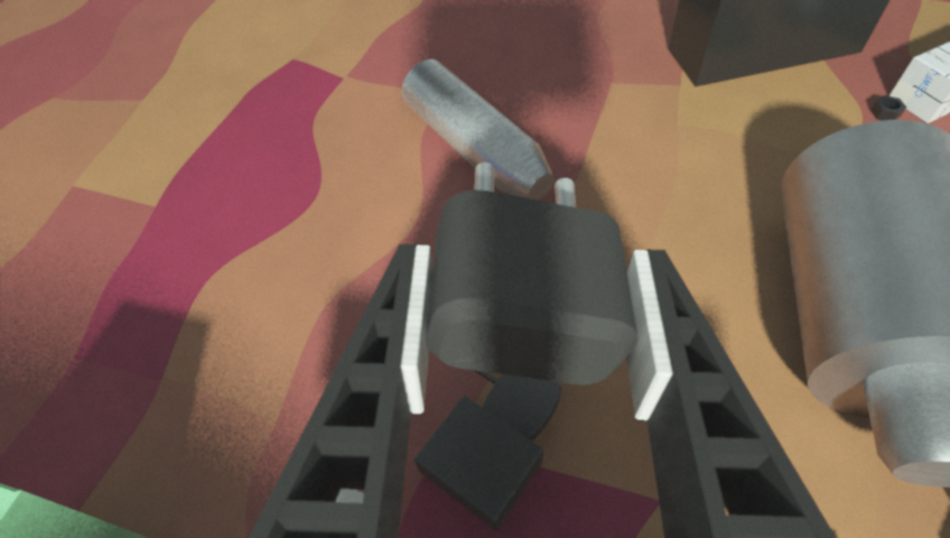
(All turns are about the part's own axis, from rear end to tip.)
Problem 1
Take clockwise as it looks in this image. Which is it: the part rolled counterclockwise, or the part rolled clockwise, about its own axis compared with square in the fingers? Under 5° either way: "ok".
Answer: clockwise

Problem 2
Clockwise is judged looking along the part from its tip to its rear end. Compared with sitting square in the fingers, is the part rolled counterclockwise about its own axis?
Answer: yes

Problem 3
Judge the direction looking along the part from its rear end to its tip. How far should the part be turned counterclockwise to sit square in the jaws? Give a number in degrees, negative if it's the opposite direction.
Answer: 12.8
